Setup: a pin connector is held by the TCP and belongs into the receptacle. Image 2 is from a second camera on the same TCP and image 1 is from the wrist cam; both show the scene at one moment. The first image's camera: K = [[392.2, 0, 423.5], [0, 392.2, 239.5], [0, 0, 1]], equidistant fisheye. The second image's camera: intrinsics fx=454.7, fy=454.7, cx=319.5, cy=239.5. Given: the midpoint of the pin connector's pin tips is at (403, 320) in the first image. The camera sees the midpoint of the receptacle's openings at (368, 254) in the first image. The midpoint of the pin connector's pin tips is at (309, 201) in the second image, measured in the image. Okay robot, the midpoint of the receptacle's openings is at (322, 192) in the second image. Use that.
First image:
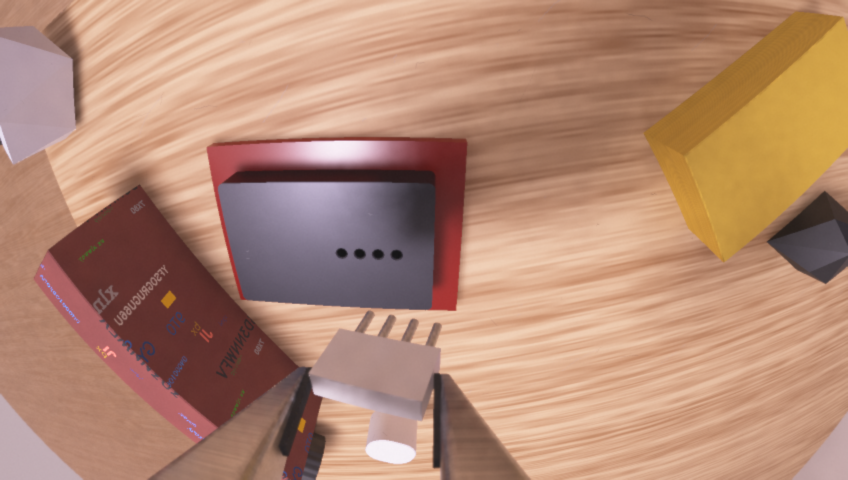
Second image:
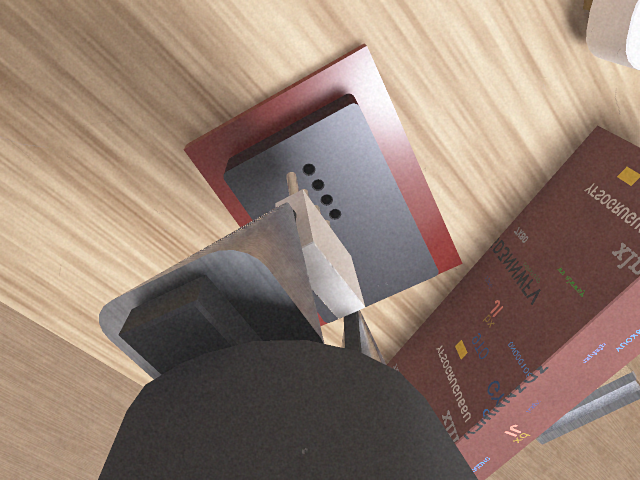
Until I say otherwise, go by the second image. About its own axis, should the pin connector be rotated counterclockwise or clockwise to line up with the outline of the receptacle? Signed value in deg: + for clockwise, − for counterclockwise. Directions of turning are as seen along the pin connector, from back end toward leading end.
1
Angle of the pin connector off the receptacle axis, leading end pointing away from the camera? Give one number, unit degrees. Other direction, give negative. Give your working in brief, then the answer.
Leading end at (309, 201)
30 mm back along its center line: (323, 267)
If it were straight, that would be at (313, 249)
The difference has a component of 20.0 px away from the camera
At about 2.99 px/mm, that's 20.0 / 2.99 = 6.7 mm
Its back end leans asin(6.7 / 30) = 13° that way, so its leading end points toward the camera
Answer: -13
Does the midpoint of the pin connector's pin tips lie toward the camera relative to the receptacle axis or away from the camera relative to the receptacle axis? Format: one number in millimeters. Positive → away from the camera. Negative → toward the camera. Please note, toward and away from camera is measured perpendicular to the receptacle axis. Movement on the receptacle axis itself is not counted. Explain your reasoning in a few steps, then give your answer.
The second image: leading end at (309, 201), receptacle at (322, 192)
The first image: leading end at (403, 320), receptacle at (368, 254)
Let g be the gap along the axis, d the offset away from the second image's camera, and s the offset to the right in the second image
s ≈ -5.2 mm
In the second image it looks 2.1 mm out along the axis: 0.43 g + 0.9 d + 0.03 s = 2.1
In the first image it looks 18.4 mm out along the axis: 0.53 g - 0.07 d + 0.84 s = 18.4
Solving: g = 40.7 mm, d = -16.9 mm
Answer: -16.9
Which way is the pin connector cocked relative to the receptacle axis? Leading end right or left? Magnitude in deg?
4° left
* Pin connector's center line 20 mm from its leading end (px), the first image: (383, 359)
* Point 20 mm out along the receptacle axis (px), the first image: (361, 280)
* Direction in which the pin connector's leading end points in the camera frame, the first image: [0.26, -0.44, 0.86]
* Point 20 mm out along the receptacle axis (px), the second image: (325, 214)
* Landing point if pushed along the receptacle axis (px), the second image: (305, 156)
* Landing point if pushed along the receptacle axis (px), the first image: (410, 258)
